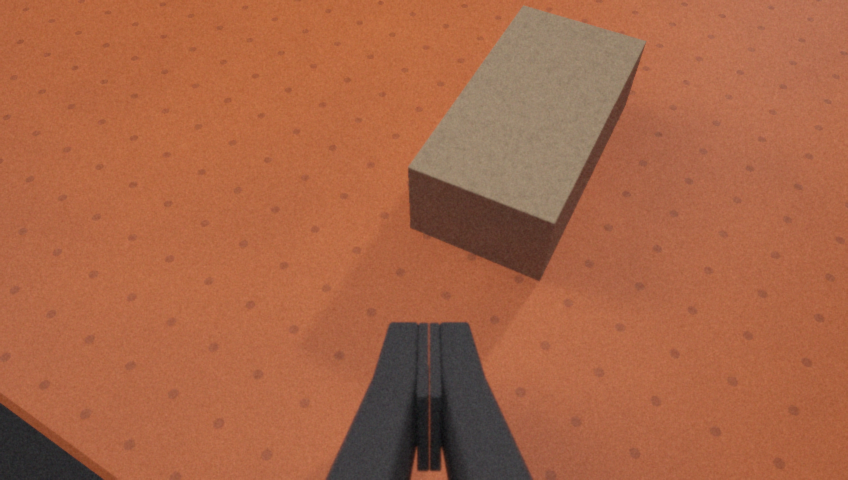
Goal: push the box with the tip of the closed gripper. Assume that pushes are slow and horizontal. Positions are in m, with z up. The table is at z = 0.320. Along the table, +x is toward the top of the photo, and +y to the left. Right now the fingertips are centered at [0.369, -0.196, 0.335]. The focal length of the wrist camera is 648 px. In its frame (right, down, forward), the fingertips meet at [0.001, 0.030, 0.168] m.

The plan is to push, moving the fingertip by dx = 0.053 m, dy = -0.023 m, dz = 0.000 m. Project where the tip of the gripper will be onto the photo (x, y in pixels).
[501, 196]

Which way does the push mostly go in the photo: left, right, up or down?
up

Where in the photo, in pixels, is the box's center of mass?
[530, 132]

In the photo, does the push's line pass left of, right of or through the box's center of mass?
Through it

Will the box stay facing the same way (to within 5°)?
Yes.
